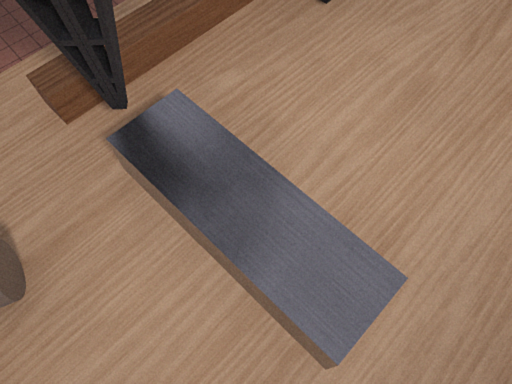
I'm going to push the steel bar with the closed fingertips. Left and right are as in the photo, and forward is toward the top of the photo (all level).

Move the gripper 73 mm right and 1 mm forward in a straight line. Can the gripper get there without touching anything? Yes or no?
No
